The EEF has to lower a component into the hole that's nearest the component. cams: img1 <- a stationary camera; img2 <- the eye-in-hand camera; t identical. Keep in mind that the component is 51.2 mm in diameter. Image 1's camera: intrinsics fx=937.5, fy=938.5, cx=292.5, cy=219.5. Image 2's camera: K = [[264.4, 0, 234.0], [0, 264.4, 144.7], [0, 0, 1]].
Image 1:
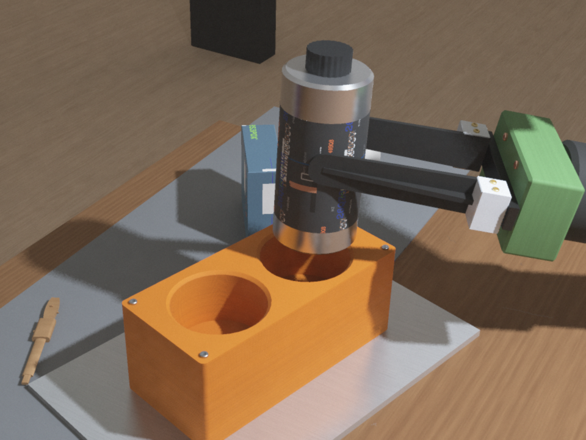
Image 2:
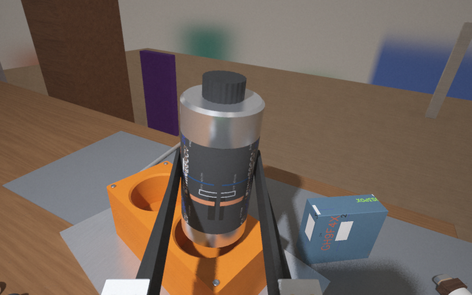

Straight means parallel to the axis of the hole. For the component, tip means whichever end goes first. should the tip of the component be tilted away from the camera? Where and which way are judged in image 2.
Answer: no
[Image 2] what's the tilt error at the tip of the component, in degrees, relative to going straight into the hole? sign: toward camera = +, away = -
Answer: -2°
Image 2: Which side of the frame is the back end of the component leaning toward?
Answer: Right
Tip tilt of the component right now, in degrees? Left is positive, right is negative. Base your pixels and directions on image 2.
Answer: +2°
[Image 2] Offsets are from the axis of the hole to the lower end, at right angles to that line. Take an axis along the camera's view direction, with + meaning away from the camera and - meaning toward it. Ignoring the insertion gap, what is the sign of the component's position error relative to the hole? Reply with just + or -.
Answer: -
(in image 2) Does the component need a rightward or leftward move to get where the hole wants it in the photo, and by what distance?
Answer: Leftward, 4.3 mm
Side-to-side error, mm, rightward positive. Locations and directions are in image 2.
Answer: 4.3 mm
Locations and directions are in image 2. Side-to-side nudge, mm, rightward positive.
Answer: -4.3 mm
